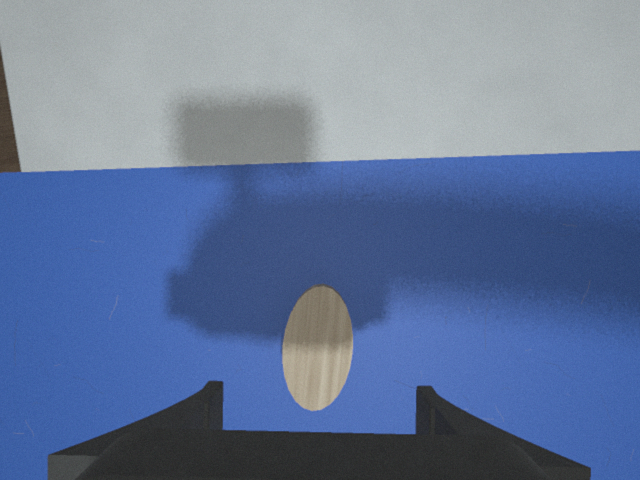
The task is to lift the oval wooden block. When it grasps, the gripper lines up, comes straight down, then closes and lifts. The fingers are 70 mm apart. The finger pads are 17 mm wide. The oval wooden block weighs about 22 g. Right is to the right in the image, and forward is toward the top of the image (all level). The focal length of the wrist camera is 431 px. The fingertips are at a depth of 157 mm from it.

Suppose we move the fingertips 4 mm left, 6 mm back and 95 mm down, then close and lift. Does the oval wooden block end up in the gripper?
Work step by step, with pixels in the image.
Open fingertips: (254, 354) and (374, 356)
Their height above the table: 18 mm
Way in: clear.
Between the pads: nothing. They close 3 mm short of it.
Answer: No.

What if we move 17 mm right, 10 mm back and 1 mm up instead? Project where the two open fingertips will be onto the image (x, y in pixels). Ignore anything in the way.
(268, 434) and (462, 439)

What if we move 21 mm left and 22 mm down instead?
(184, 386) and (352, 390)

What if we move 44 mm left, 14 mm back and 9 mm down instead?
(115, 434) and (296, 438)
